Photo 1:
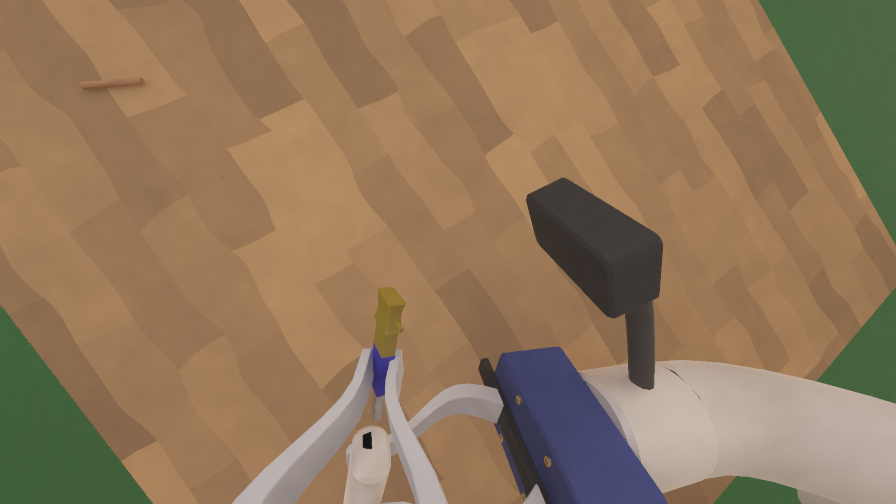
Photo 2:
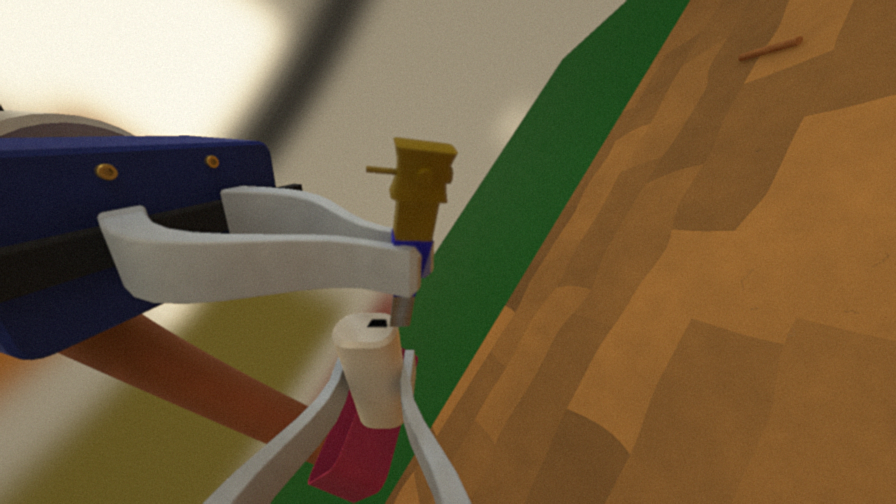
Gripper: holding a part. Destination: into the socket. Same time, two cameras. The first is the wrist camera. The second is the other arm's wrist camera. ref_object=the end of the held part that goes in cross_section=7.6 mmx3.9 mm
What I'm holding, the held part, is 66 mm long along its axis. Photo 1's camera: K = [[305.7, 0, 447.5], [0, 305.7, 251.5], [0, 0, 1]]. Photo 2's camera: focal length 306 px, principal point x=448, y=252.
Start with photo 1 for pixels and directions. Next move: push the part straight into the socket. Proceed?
Not yet. Swing the part's back end 3° right and 11° toward the camera, pivoting on its tip. Turn it 14° clockwise, as seen from its back end. Shift the part 1.3 mm left and 9.7 mm toward the camera. Then guide it straight in.
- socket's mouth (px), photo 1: x=367, y=440
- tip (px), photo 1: x=375, y=415
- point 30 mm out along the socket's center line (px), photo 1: x=374, y=402
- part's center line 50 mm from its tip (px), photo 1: x=386, y=328
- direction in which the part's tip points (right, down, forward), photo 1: [-0.18, 0.93, 0.33]
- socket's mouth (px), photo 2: x=378, y=323
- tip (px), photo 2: x=399, y=322
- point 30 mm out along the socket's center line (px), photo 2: x=365, y=262
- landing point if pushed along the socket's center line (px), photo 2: x=400, y=330
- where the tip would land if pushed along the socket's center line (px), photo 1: x=373, y=420
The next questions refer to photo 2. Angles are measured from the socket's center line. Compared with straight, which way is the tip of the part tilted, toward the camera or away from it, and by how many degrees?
Away from the camera, 3°
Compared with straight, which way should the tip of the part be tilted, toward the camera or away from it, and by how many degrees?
Toward the camera, 3°
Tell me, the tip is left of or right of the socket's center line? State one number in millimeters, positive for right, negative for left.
7.8
